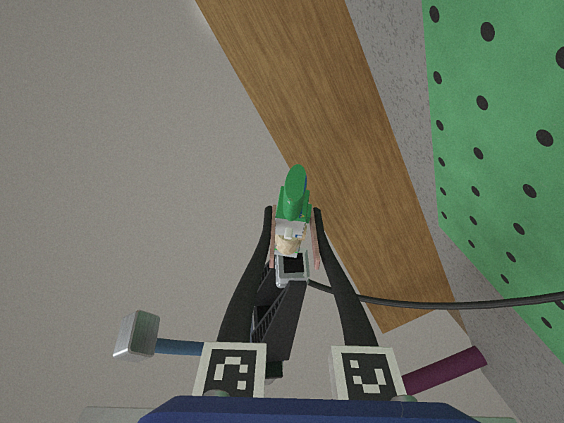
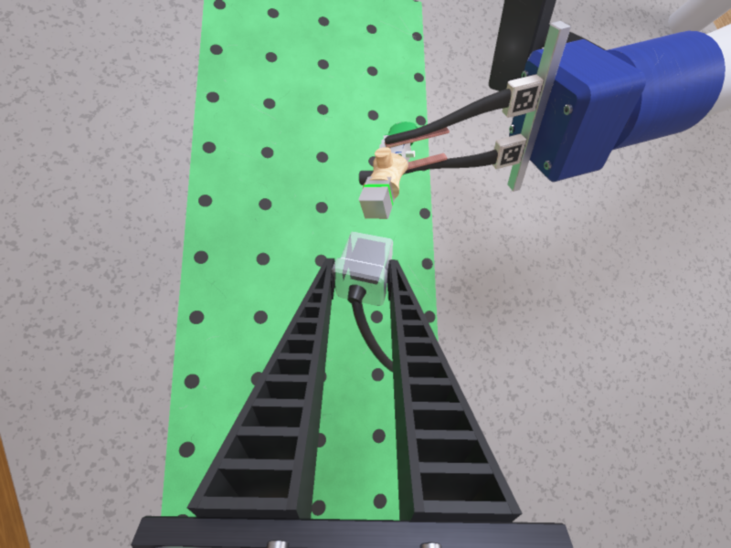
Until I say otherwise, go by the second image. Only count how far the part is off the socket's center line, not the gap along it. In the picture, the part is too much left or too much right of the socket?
Too much left

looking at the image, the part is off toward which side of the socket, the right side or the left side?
the left side

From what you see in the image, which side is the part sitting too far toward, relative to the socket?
The left

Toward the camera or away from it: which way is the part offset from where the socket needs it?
Toward

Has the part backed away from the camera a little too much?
No
